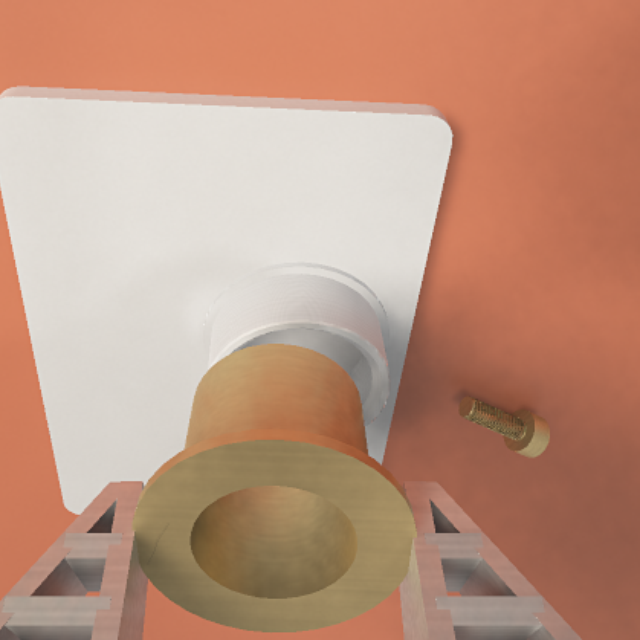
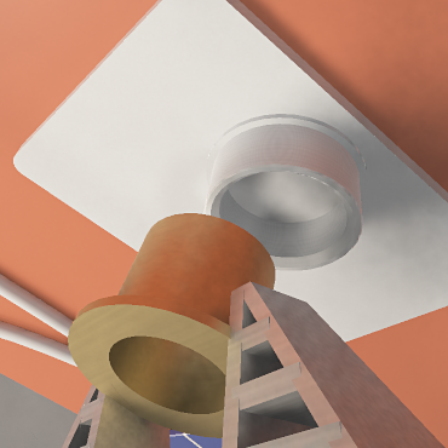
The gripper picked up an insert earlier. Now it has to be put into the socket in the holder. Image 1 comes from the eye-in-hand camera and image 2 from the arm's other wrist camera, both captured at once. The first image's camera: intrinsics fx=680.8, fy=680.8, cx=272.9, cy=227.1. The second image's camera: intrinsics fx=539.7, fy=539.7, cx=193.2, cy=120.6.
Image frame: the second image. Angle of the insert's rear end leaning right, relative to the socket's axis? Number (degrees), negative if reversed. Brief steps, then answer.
Leading end at [208, 262]
20 mm back along its center line: [181, 340]
If it were straight, that would be at [192, 345]
The difference has a component of 10.9 px left
At about 5.03 px/mm, that's 10.9 / 5.03 = 2.2 mm
Its rear end leans asin(2.2 / 20) = 6° that way, so its leading end points right
Answer: -6

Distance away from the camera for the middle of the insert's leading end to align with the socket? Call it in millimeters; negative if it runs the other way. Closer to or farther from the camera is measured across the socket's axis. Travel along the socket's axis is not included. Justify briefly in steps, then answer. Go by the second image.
The second image: leading end at [208, 262], socket at [281, 223]
The first image: leading end at [277, 411], socket at [298, 390]
Let g be the gap along the axis, d the offset away from the second image's camera, and s the offset to the right in the second image
s ≈ -16.1 mm
In the second image it looks 10.5 mm out along the axis: 0.75 g + 0.66 d + 0.05 s = 10.5
In the first image it looks -4.1 mm across the axis (right is positive): -0.83 d + 0.55 s = -4.1
Solving: g = 20.1 mm, d = -5.7 mm
Answer: 5.7

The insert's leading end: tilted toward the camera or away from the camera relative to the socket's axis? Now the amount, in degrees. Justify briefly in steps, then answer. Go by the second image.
If it were straight, the insert would be seen about 54° from end-on
It's seen about 52° from end-on
Its rear end leans 54 - 52 = 2° toward the camera, so its leading end points away from the camera
Answer: Away, 2°
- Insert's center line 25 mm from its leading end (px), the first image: [274, 529]
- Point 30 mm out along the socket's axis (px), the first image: [304, 514]
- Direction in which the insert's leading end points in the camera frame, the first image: [0.02, -0.46, 0.89]
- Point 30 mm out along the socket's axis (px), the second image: [273, 328]
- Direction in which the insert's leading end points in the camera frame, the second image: [0.28, -0.56, 0.78]
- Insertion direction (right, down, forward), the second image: [0.18, -0.62, 0.77]
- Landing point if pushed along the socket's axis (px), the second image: [220, 198]
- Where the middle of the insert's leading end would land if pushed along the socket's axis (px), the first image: [276, 335]

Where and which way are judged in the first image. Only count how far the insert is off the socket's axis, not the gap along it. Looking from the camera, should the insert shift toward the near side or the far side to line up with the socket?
Far side
